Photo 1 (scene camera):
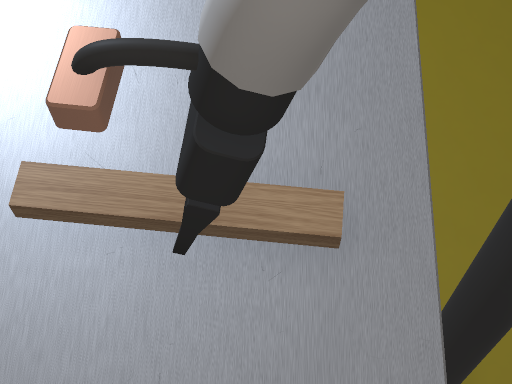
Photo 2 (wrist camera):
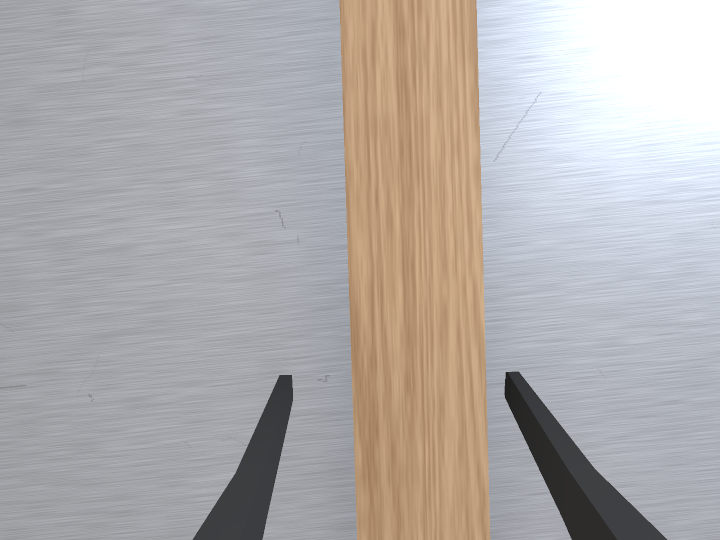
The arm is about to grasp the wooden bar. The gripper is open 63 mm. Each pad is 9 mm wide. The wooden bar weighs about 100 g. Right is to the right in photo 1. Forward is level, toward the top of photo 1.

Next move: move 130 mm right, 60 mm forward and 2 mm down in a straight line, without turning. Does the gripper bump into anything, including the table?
Yes
